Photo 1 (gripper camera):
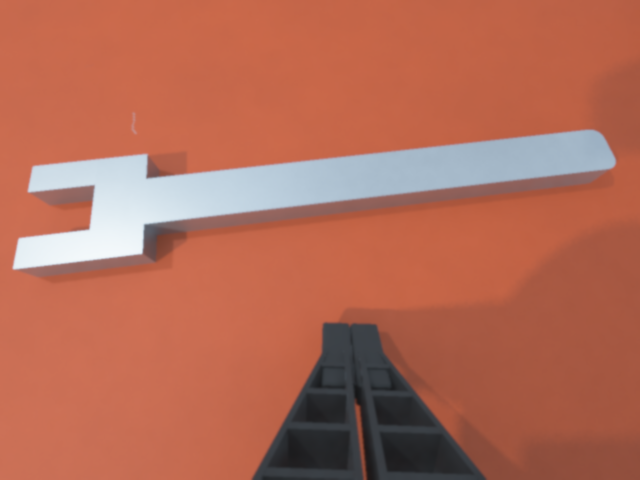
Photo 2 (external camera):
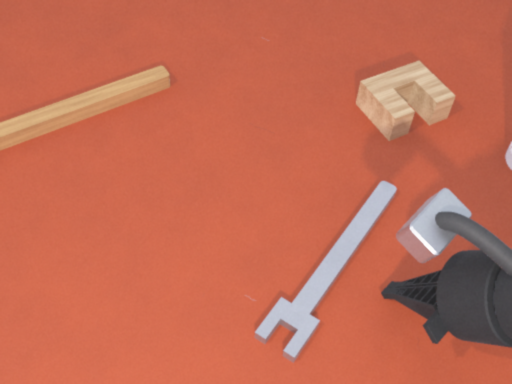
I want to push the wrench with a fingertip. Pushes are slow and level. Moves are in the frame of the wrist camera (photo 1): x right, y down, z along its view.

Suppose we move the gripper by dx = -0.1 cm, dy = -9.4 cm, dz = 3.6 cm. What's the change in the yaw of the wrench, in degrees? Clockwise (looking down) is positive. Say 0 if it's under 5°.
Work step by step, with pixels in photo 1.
The push goes from (349, 331) to (339, 91).
In photo 1, it goes mostly up.
The center of mass is at (303, 189).
The push's line passes right of the center of mass.
Pushing up, right of the center of mass, turns it counterclockwise.
Answer: -28

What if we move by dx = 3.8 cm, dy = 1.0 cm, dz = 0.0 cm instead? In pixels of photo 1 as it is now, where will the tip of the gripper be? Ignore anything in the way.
(467, 364)

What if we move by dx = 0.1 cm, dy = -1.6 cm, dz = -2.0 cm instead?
(358, 292)
